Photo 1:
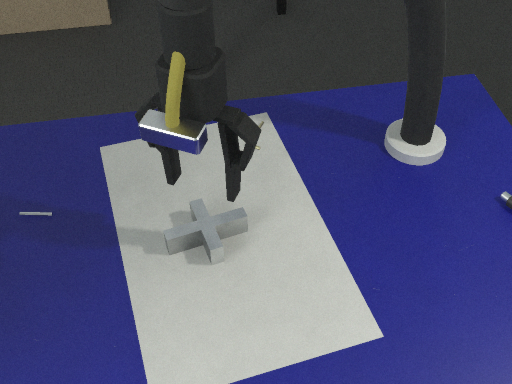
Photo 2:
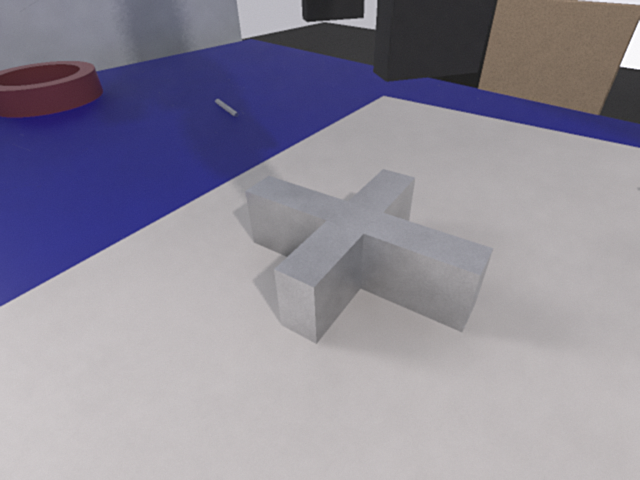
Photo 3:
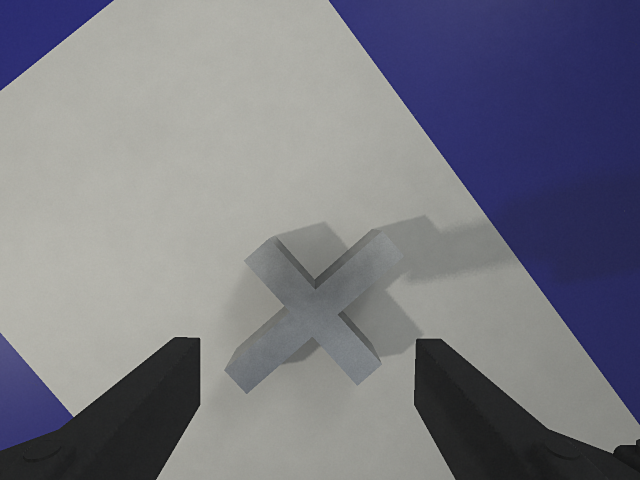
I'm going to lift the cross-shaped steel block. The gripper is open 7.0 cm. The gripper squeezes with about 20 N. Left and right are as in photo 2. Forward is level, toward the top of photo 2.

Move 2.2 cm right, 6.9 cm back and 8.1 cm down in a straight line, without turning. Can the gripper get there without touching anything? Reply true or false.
false
